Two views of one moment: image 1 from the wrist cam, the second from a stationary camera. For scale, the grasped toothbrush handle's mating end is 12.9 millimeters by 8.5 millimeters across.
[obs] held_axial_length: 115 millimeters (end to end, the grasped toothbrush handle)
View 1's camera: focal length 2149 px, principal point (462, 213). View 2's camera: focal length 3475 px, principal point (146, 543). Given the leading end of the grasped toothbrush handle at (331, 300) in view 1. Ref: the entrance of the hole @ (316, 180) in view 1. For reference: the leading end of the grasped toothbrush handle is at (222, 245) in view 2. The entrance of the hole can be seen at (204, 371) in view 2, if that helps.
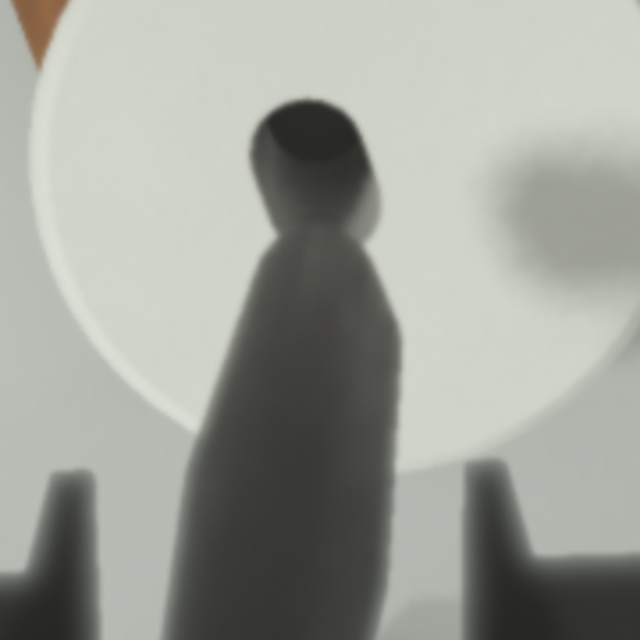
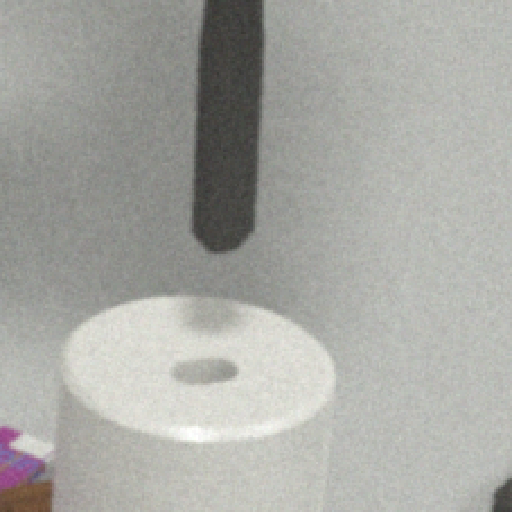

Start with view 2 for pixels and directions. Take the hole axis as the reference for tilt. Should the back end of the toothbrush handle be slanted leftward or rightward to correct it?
It should be slanted rightward.
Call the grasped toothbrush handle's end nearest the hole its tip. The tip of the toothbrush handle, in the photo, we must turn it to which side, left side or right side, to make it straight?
left
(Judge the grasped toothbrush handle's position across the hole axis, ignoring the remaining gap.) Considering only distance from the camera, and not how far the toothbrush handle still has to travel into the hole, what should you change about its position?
Move it closer to the camera
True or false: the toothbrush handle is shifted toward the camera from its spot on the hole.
False
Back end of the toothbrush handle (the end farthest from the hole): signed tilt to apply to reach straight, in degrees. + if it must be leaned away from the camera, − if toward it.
5°
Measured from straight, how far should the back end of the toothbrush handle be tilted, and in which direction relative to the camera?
5°, away from the camera
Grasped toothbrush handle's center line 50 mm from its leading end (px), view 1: (278, 573)
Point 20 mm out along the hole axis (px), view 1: (322, 245)
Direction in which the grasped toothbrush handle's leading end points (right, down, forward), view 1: [-0.01, -0.22, 0.98]
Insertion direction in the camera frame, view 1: [-0.09, -0.26, 0.96]
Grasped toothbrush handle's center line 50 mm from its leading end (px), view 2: (233, 18)
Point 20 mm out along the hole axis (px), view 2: (211, 282)
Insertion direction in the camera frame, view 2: [-0.06, 0.83, 0.55]
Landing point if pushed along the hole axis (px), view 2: (212, 370)
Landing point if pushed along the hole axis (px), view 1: (321, 200)
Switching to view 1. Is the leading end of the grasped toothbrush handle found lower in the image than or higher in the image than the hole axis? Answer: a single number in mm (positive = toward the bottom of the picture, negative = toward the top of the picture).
1.7
